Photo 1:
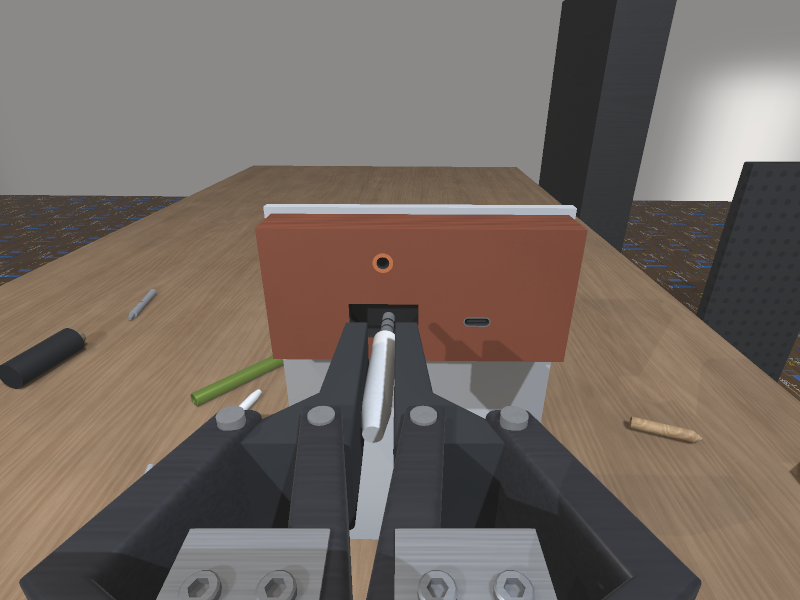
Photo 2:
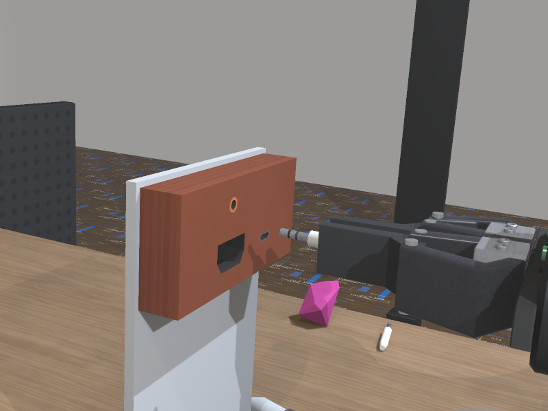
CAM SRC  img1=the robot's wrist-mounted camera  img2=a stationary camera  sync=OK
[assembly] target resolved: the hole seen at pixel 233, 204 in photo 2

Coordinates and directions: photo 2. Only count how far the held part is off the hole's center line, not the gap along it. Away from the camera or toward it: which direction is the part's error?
Away from the camera.
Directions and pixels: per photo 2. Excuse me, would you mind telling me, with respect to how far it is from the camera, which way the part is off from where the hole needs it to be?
Too far from the camera
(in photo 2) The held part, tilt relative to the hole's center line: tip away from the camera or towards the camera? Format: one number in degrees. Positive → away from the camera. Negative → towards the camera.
+1.1
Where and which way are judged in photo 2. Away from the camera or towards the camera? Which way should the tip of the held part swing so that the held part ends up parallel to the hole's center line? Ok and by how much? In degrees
Towards, 1.1 degrees
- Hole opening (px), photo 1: (382, 263)
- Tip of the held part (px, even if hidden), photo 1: (388, 316)
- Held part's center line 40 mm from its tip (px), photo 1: (377, 403)
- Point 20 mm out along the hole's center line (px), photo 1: (379, 287)
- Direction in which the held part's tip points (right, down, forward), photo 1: [0.04, -0.44, 0.90]
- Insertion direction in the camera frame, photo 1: [0.02, -0.43, 0.90]
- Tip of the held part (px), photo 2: (280, 231)
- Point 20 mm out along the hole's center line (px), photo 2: (276, 212)
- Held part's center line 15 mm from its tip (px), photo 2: (312, 238)
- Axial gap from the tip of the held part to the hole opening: 21.2 mm
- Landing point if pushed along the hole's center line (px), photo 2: (235, 223)
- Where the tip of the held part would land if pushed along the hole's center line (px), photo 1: (391, 287)
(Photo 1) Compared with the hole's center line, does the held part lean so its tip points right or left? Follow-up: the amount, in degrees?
Right, 1.3 degrees
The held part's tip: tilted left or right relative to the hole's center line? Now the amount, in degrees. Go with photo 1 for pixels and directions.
Right, 1.3 degrees
